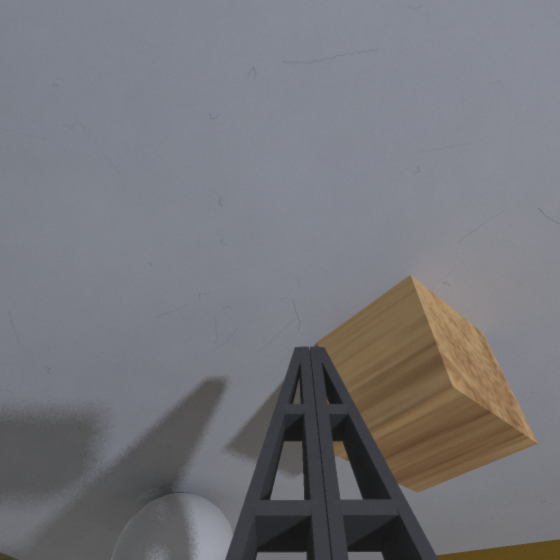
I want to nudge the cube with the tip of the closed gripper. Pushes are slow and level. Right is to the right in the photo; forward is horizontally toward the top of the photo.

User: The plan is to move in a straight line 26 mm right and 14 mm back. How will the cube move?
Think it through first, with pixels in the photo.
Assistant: The push goes from (309, 353) to (411, 387).
In the photo, it goes mostly right.
The center of mass is at (414, 386). Projected to the push's height, it's at (423, 419).
The push's line passes above the center of mass.
Pushing right, above the center of mass, turns it clockwise.
Answer: It slides, and turns clockwise by about 15° (seen from above).

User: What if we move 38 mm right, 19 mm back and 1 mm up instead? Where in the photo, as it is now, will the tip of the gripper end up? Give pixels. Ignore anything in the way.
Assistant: (454, 401)
